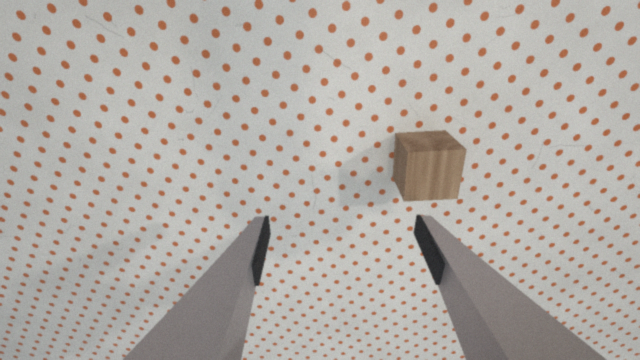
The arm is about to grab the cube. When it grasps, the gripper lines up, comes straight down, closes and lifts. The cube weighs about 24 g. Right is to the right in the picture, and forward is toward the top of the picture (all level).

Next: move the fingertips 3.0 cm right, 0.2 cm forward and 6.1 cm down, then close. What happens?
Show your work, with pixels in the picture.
Open fingertips: [329, 165] and [435, 164]
Their height above the table: 1.8 cm
Way in: a finger hits the cube at [446, 168].
Answer: A finger hits the cube on the way in.

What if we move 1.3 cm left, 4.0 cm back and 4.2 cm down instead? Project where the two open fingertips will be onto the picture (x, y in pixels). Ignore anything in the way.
[265, 234] and [369, 233]
